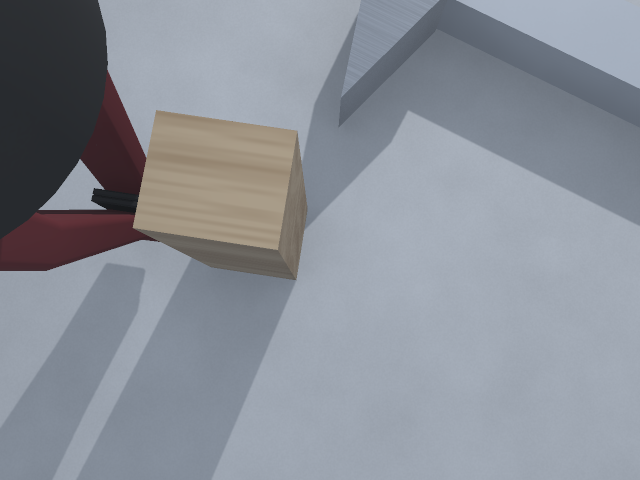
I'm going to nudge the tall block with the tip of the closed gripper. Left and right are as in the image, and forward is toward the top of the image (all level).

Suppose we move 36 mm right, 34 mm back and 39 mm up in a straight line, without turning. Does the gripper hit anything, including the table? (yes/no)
yes
